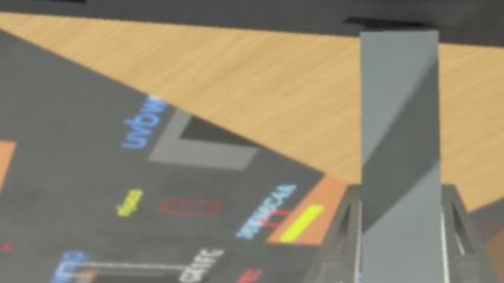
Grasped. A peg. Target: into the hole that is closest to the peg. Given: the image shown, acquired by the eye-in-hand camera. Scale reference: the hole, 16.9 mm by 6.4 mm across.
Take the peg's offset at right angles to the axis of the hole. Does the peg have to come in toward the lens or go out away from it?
in

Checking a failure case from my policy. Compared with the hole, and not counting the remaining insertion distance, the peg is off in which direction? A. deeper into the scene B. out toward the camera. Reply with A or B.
A

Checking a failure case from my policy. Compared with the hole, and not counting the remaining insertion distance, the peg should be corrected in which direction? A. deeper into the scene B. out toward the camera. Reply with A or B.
B

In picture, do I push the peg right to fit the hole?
No

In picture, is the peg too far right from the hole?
Yes

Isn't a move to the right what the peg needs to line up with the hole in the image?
No

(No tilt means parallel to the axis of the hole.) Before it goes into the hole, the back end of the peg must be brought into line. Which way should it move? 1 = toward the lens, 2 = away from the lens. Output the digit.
1

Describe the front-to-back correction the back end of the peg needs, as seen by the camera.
Leaning toward the camera
